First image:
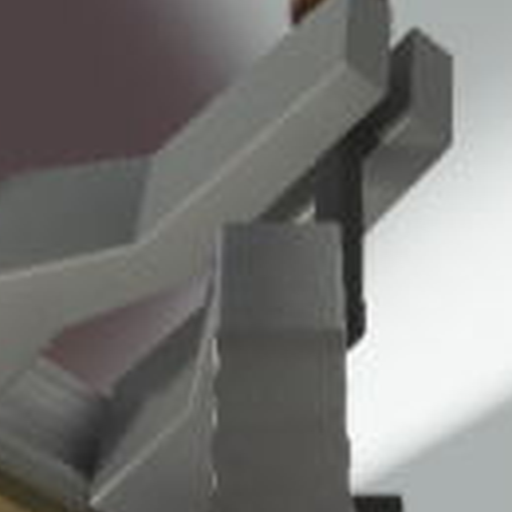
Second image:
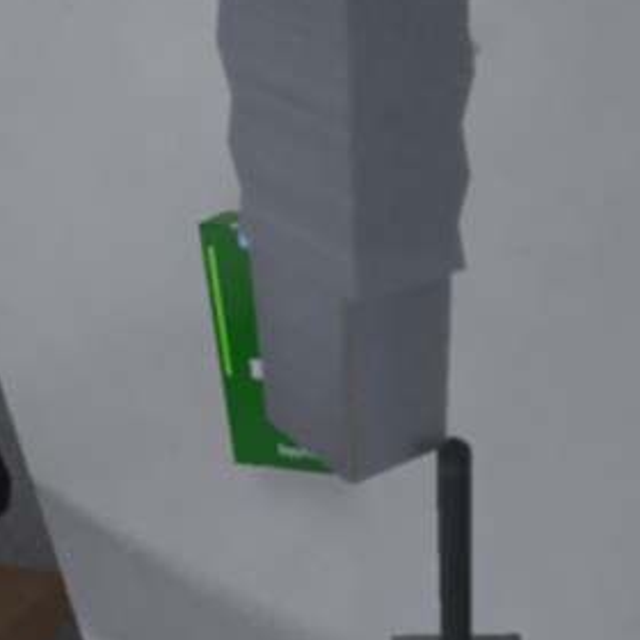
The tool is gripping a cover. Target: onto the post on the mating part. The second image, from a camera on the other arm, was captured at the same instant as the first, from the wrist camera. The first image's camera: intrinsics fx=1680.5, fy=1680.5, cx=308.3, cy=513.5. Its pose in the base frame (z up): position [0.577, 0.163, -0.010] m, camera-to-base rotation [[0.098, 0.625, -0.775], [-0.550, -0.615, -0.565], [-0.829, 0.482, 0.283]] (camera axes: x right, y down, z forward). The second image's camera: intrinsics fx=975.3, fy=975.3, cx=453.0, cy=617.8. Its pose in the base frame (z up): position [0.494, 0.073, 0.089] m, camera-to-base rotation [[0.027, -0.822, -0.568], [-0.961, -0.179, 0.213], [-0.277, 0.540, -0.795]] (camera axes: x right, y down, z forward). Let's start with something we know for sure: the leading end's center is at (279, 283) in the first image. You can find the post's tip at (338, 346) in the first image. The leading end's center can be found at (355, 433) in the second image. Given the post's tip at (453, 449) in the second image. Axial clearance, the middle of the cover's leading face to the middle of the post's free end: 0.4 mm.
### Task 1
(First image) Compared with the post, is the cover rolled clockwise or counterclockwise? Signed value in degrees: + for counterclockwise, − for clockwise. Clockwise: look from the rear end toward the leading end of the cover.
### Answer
40
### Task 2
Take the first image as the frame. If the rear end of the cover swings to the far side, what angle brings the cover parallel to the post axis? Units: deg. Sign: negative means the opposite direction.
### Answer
-2
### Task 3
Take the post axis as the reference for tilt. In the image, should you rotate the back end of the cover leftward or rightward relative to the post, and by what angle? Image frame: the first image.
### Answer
Leftward, 2°
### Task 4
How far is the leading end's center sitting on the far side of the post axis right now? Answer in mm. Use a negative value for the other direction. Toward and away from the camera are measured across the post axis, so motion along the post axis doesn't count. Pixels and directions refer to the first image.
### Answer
-6.4
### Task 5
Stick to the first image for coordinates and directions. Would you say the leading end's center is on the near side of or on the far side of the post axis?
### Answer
Near side
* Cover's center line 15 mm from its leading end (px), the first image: (280, 408)
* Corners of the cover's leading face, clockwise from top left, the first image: (216, 221), (340, 220), (338, 342), (221, 343)
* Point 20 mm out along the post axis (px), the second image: (450, 187)
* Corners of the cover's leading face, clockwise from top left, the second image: (263, 421), (359, 386), (449, 447), (351, 489)
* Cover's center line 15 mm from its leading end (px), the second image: (348, 247)
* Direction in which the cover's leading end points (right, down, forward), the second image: [-0.04, 0.74, 0.67]
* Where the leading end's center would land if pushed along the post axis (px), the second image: (356, 438)
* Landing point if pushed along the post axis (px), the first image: (279, 280)
